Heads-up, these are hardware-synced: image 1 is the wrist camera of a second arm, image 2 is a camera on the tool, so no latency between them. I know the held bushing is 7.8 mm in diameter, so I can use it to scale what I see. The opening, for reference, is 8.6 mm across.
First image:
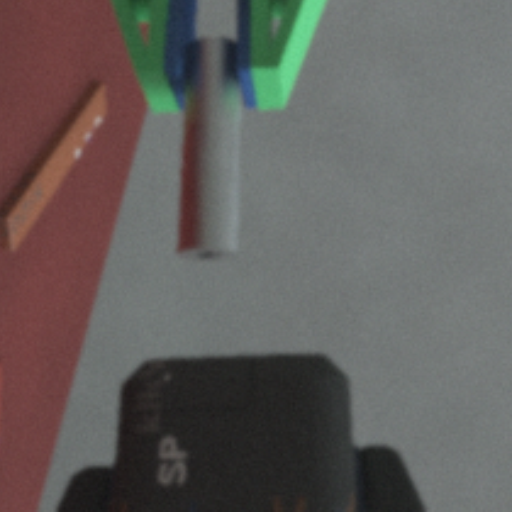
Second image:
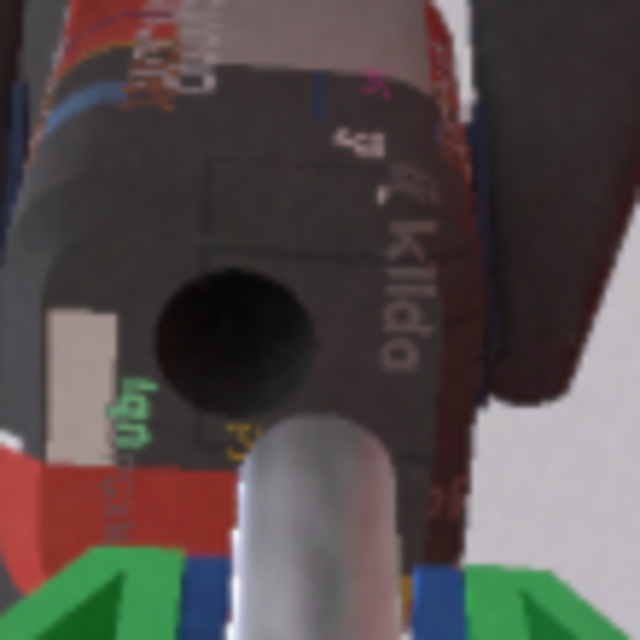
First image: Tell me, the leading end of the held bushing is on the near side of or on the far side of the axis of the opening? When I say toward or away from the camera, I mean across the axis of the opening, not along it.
far side

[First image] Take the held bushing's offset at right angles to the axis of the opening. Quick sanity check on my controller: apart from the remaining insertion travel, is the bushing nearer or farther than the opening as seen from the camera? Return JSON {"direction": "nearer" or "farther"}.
{"direction": "farther"}

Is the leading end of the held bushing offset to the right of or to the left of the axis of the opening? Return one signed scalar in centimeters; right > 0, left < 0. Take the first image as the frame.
-0.4

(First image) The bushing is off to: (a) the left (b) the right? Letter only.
a
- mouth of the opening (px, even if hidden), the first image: (240, 361)
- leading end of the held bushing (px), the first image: (207, 254)
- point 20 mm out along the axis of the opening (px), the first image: (242, 189)
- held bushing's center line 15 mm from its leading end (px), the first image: (211, 139)
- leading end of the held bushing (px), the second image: (317, 485)
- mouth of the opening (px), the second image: (235, 344)
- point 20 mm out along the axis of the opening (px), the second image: (223, 501)
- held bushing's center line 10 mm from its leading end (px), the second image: (317, 572)
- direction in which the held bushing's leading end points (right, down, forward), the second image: [-0.11, -0.45, 0.88]
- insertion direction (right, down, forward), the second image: [-0.11, -0.45, 0.88]
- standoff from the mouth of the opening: 1.2 cm
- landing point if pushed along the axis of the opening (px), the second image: (318, 389)
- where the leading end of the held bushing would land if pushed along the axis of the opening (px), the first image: (204, 364)
